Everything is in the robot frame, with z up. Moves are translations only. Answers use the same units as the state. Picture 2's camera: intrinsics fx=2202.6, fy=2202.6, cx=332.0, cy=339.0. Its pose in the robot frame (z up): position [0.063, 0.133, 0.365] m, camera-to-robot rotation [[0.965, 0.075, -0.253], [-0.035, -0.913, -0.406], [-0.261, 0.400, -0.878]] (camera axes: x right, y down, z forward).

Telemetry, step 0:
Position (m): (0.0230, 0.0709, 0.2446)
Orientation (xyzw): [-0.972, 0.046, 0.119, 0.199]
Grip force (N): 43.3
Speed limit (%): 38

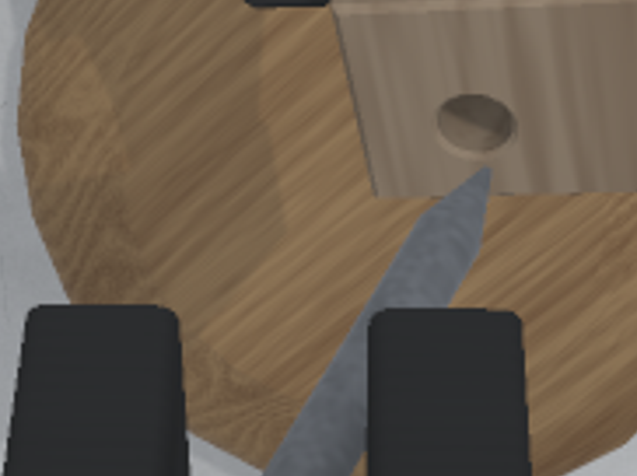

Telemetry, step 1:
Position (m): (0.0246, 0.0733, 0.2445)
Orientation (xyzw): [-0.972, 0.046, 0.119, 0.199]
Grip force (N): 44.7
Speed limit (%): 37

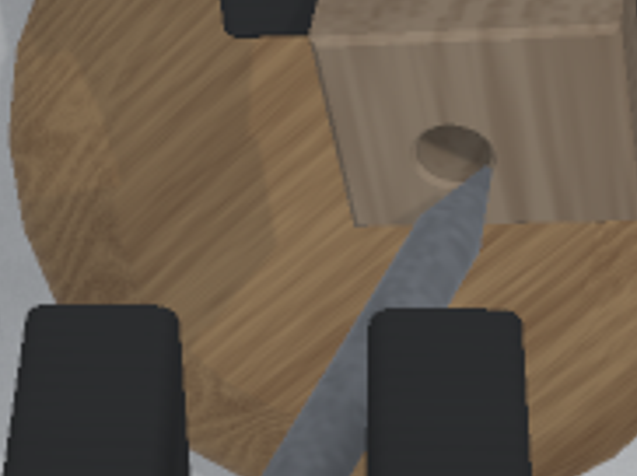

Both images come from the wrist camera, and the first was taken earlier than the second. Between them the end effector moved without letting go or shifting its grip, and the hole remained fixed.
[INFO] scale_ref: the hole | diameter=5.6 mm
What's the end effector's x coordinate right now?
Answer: 0.0246

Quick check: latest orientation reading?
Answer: [-0.972, 0.046, 0.119, 0.199]
